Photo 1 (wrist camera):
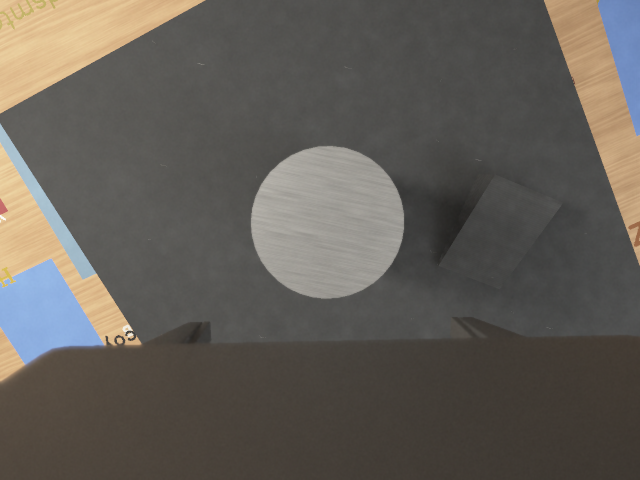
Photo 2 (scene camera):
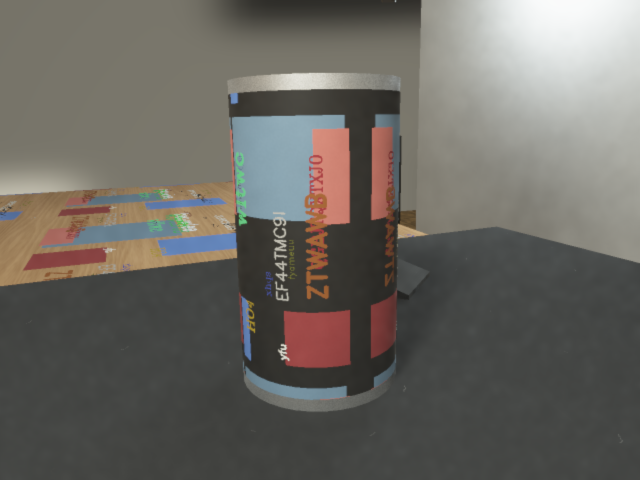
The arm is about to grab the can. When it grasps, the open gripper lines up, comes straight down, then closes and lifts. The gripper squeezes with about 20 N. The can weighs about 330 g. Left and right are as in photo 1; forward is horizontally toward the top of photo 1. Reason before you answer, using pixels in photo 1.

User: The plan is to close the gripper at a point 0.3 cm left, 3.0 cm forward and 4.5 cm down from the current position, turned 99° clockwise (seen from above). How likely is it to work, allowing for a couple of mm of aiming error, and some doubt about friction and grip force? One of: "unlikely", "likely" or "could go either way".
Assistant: Open fingertips: (304, 311) and (332, 131)
Their height above the table: 11.3 cm
Way in: clear.
The fingers overlap it by 0.9 cm from their tips.
Width at the pads: 6.5 cm
Once gripped, the pads press on it head-on.
Weight: about 330 g
Center of mass: (322, 211), 0.4 cm horizontally from the middle of where it's gripped
The pads can hold that.
Answer: likely
